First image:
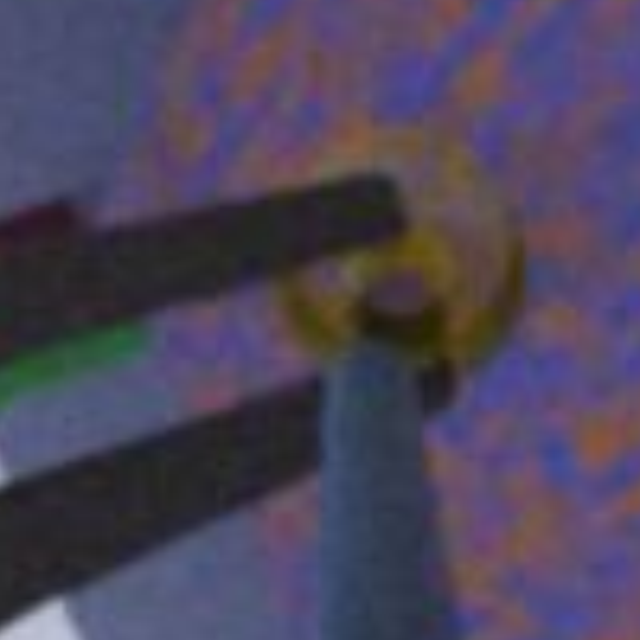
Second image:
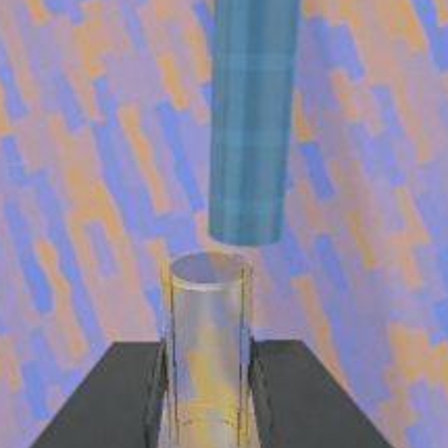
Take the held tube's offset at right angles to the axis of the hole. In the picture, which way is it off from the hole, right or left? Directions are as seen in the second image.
right
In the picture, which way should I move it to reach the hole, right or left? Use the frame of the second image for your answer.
left
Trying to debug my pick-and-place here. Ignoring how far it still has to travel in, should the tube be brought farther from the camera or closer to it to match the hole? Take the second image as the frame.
Farther
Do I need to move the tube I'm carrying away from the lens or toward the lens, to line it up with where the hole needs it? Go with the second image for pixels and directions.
I need to move it away from the lens.
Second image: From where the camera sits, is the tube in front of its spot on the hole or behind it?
in front
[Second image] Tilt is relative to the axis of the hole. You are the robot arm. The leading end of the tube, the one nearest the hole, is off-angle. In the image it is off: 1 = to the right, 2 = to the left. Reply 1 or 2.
2
